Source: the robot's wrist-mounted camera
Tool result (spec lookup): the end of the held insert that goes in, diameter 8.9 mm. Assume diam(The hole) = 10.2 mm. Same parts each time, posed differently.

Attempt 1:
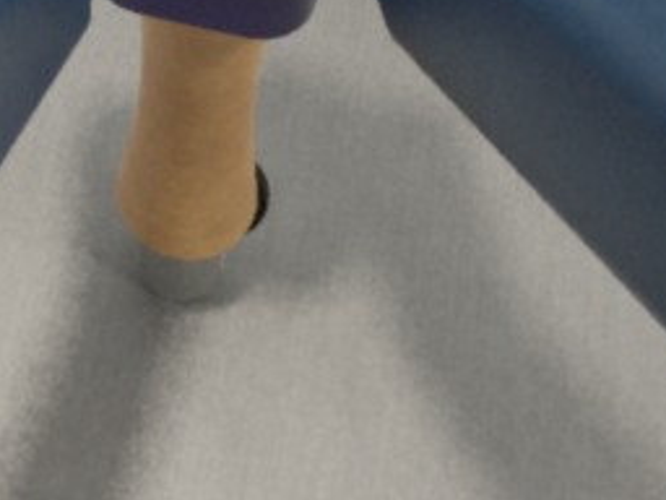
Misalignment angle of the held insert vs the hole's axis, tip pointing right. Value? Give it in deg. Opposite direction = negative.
1
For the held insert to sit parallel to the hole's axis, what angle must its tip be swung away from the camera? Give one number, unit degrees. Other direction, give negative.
1
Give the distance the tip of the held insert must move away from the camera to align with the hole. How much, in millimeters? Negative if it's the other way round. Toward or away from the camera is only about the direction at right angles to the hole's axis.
8.1
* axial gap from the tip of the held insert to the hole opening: 0.3 mm

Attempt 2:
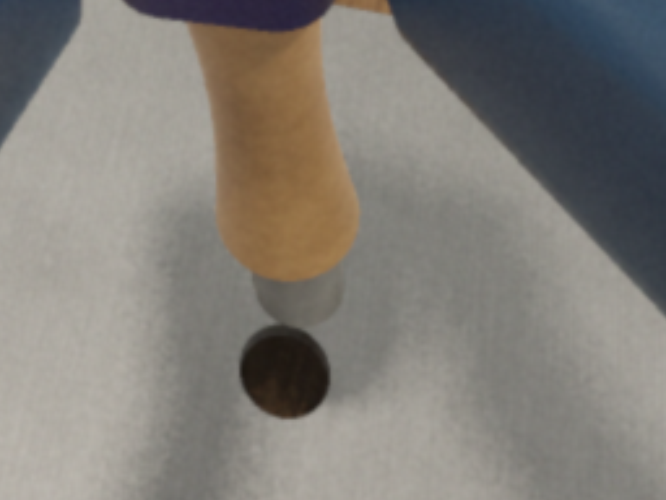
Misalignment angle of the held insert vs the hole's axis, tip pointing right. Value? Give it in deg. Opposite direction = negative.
8
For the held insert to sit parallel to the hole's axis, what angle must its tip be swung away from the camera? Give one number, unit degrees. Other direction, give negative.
1
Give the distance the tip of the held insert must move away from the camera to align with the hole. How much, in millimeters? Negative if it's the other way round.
1.6
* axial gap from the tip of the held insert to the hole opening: 27.2 mm

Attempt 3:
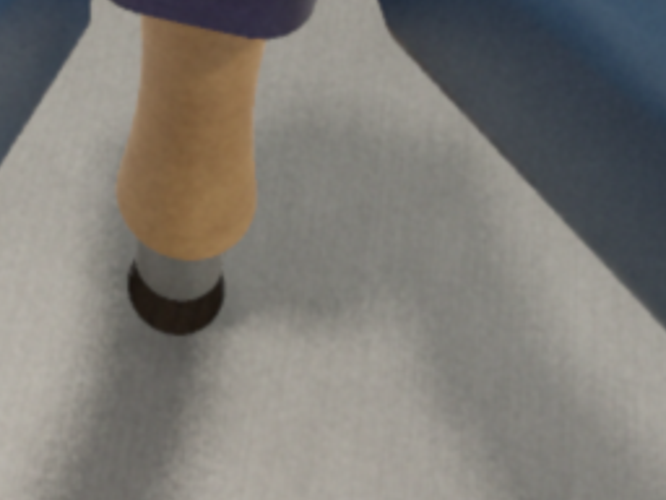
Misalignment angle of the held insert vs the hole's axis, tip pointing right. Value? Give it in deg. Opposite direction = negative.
0
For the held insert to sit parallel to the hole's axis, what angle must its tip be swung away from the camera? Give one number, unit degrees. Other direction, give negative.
0
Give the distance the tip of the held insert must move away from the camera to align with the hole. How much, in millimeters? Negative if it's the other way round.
0.0
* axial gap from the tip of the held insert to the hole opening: 6.7 mm

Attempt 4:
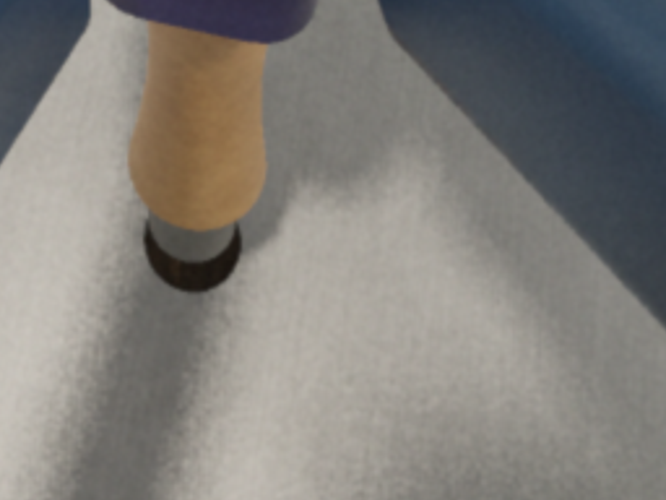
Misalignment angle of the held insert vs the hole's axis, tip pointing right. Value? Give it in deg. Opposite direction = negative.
-2
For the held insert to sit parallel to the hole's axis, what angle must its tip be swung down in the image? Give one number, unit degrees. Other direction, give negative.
-7
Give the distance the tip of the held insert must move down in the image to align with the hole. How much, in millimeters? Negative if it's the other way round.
1.4
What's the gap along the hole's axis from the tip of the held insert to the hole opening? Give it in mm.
Can't tell exactly when looking along the axis: about 0 to 5 mm. A side view would help.

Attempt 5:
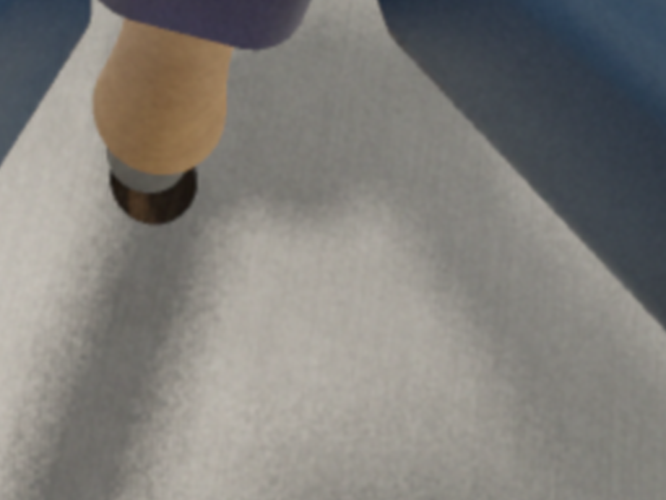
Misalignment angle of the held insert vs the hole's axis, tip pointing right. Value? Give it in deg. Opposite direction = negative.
-2
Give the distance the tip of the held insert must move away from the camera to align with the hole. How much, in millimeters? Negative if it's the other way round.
1.1
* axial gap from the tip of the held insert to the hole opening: 13.7 mm

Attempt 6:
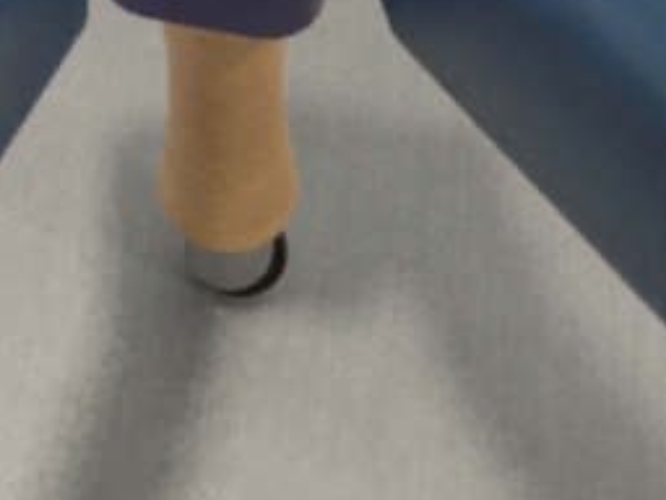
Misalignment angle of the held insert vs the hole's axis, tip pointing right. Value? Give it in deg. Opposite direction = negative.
3
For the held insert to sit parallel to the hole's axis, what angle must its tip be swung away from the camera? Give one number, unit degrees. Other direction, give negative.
-1
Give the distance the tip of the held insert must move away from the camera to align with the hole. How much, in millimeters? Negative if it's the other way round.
1.3
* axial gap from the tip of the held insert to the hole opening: 2.5 mm

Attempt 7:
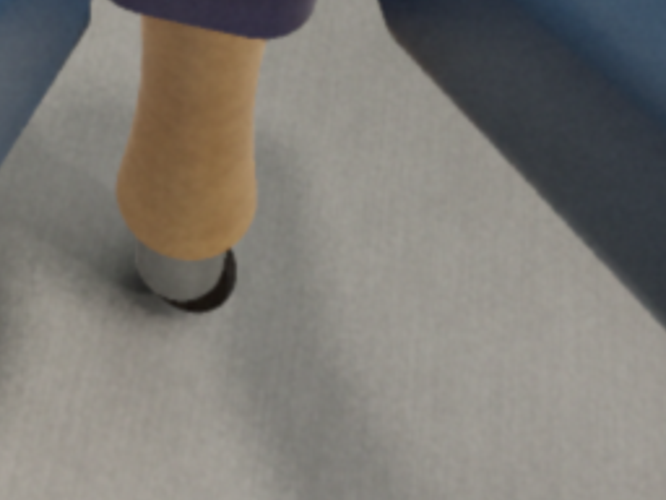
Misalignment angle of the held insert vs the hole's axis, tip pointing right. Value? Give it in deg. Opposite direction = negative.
14
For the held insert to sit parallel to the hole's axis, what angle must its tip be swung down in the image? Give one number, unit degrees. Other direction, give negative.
0
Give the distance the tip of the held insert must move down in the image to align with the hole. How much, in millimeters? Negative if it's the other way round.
-0.9
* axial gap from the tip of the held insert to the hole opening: 3.0 mm
